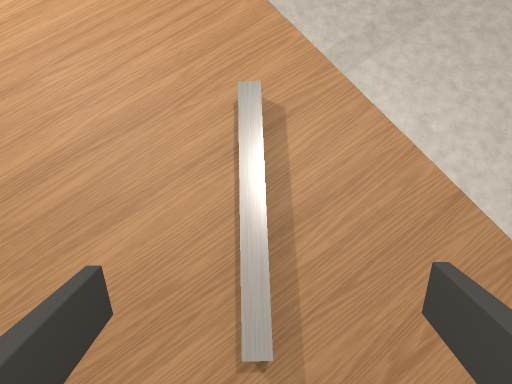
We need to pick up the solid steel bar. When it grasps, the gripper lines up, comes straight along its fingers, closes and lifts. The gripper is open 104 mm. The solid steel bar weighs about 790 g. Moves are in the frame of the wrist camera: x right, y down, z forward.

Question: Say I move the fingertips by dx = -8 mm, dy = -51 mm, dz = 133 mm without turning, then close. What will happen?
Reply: It's held firmly, and lifts cleanly.

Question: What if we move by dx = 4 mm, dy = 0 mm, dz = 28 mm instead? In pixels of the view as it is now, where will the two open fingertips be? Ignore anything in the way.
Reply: (152, 267) and (393, 264)

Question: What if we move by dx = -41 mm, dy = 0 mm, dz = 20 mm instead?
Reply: (34, 272) and (289, 269)

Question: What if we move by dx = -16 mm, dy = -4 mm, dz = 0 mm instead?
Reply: (57, 279) and (375, 277)

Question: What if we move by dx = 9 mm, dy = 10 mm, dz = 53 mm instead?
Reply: (180, 272) and (377, 271)

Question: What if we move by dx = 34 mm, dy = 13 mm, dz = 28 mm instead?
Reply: (221, 296) and (463, 294)

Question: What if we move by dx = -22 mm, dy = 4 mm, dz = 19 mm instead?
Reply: (80, 282) and (339, 280)

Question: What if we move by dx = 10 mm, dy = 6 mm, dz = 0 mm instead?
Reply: (137, 310) and (457, 308)
